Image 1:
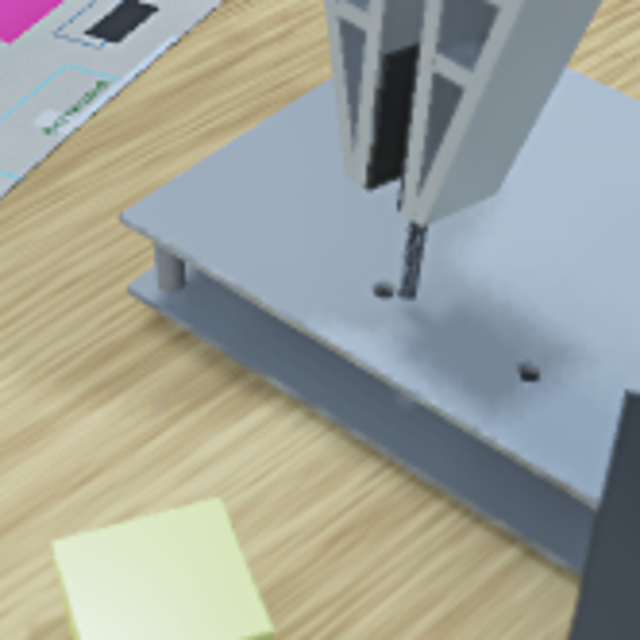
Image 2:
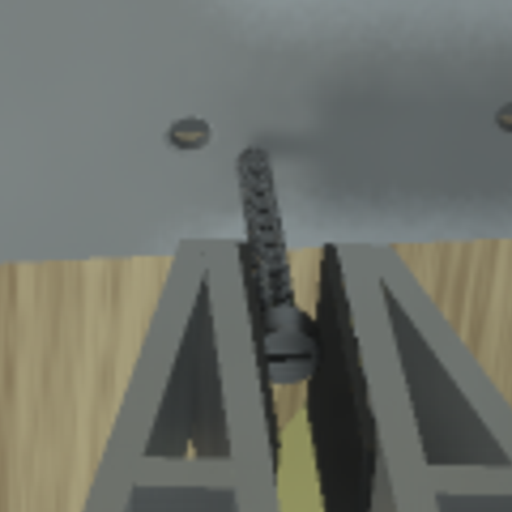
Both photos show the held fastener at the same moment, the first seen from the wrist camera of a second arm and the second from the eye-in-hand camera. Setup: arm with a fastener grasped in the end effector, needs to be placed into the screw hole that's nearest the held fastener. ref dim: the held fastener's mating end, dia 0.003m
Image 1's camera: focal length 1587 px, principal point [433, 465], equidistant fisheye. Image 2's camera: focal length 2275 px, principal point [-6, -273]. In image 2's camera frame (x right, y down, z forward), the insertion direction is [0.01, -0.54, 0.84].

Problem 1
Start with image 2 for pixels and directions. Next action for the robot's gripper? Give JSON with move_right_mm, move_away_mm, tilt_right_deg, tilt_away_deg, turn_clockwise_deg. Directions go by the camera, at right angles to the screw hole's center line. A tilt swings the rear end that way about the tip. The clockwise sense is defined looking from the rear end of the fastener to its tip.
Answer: {"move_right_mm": -5.0, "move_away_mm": -1.2, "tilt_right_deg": -1, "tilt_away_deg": 8, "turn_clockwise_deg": 0}
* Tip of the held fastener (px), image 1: [406, 296]
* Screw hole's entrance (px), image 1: [385, 289]
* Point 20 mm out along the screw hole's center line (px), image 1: [387, 187]
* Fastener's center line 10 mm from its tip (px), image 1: [415, 242]
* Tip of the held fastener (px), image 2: [252, 160]
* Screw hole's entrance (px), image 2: [190, 137]
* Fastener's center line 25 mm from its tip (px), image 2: [285, 355]
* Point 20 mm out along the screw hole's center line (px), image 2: [206, 313]
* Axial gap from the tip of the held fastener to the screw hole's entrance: 0.22 cm
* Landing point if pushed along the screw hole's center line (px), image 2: [250, 142]
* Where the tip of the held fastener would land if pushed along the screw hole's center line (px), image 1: [406, 306]
